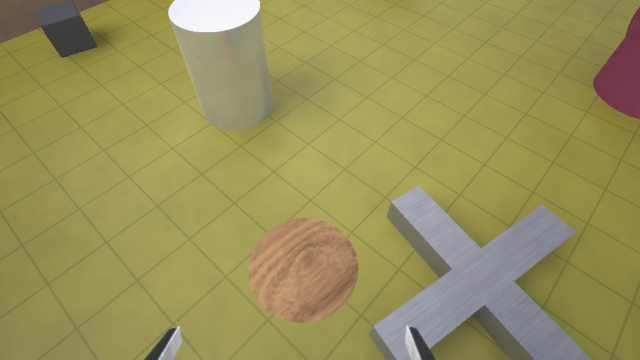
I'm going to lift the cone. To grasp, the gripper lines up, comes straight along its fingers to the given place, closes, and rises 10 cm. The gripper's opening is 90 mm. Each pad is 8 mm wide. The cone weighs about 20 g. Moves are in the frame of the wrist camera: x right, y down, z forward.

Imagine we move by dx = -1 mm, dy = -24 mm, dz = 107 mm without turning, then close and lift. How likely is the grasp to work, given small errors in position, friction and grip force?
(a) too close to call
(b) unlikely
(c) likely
b

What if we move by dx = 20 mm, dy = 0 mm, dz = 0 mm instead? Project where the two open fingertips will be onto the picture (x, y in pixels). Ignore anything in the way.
(229, 334) and (454, 334)

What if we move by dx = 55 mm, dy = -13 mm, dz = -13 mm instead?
(317, 315) and (563, 314)
